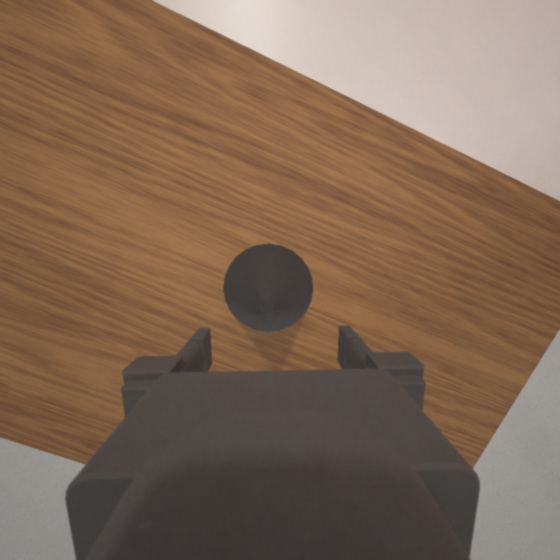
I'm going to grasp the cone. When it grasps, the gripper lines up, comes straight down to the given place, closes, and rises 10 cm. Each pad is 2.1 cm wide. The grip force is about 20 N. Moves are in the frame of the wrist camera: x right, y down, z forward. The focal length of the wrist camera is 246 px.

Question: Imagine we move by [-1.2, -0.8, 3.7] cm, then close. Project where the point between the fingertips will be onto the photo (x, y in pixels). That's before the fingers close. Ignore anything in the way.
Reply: [259, 321]

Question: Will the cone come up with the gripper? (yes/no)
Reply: no

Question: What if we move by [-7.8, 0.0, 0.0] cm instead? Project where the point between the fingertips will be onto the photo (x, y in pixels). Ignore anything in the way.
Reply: [150, 344]

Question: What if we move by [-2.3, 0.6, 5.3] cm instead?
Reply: [249, 335]
